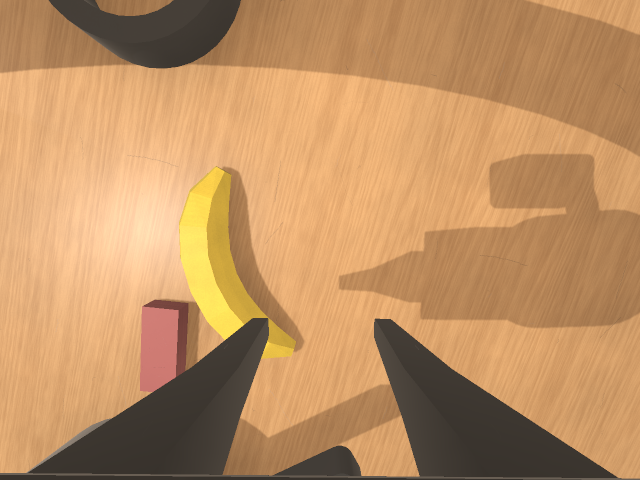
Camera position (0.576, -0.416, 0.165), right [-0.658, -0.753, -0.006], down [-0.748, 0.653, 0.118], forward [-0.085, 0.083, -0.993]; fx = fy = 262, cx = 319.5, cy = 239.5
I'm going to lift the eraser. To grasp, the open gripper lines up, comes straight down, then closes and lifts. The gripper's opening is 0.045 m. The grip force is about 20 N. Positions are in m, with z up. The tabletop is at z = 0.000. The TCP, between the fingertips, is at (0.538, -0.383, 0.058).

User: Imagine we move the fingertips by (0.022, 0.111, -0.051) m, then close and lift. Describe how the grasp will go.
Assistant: It's held firmly, and lifts cleanly.
